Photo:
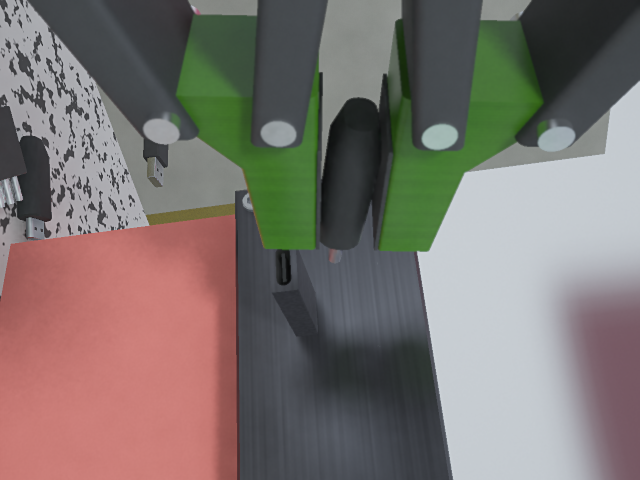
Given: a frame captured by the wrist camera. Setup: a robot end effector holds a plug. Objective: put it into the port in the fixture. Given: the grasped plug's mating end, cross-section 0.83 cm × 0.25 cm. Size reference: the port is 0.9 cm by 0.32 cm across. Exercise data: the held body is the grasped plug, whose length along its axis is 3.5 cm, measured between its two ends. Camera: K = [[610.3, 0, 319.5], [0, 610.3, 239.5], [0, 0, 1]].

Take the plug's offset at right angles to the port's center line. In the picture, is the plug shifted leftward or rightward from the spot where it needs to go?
It's shifted rightward.
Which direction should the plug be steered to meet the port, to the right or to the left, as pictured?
It should be steered to the left.
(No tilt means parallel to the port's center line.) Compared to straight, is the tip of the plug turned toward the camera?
Yes
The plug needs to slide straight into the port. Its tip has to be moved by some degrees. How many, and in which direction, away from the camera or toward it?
4.5 degrees, away from the camera.
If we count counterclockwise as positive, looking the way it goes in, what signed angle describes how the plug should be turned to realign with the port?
4.5°
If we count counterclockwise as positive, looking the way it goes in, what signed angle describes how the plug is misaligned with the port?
-4.5°
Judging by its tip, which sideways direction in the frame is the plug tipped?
Left
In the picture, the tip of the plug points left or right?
left
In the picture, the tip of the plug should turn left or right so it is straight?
right
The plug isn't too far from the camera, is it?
No, it isn't.
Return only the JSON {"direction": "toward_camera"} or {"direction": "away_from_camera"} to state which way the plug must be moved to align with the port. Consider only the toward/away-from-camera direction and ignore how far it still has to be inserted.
{"direction": "away_from_camera"}
